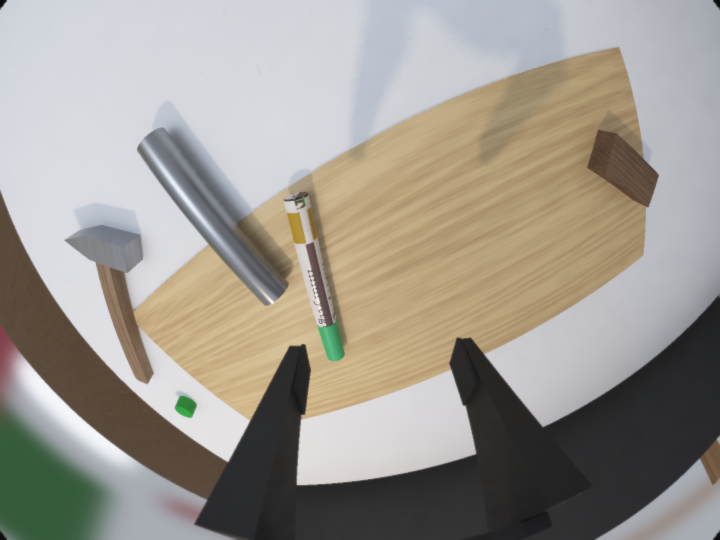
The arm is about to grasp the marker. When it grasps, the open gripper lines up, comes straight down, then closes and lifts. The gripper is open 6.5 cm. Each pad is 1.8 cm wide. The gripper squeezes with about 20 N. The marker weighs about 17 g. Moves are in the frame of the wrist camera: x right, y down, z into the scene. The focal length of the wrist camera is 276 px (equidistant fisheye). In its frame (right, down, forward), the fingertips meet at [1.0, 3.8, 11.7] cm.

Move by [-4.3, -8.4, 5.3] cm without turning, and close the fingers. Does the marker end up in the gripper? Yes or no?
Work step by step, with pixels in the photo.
Open fingertips: [260, 201] and [358, 196]
Their height above the table: 0.3 cm
Way in: clear.
The fingers overlap it by 1.3 cm from their tips.
Width at the pads: 1.6 cm
Once gripped, the pads press on it head-on.
Weight: about 17 g
Center of mass: [318, 289], 6.6 cm horizontally from the middle of where it's gripped
The pads can hold that.
Answer: Yes
